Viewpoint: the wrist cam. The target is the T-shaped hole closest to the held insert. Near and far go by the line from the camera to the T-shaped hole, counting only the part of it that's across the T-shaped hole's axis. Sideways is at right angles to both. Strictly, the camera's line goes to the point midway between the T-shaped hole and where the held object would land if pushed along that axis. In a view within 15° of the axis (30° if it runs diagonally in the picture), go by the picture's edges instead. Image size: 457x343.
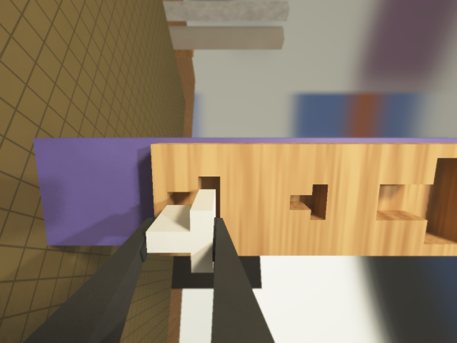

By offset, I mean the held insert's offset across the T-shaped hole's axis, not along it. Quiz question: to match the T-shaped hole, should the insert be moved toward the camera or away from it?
Toward it
